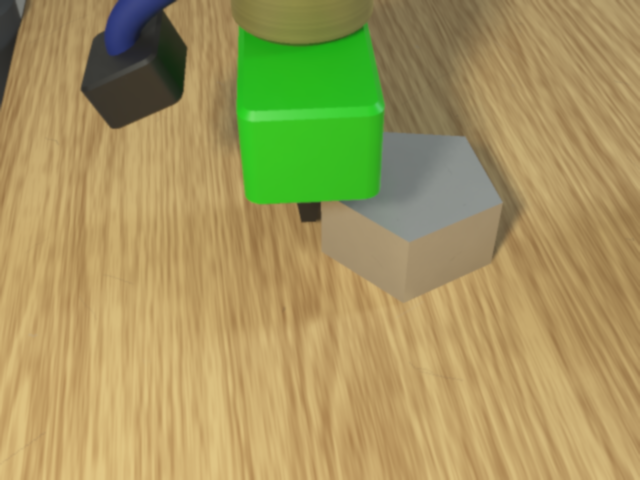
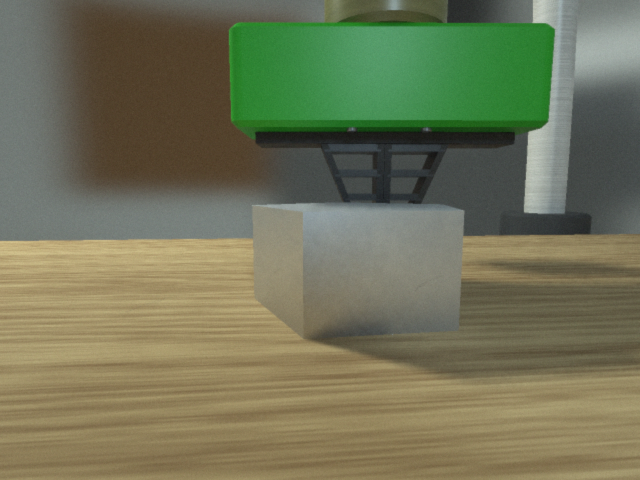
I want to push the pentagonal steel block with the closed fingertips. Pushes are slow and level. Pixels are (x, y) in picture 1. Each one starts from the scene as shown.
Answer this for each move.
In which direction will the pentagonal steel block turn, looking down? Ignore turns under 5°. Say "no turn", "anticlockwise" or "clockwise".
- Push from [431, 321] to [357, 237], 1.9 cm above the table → clockwise
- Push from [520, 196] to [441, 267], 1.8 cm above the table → clockwise
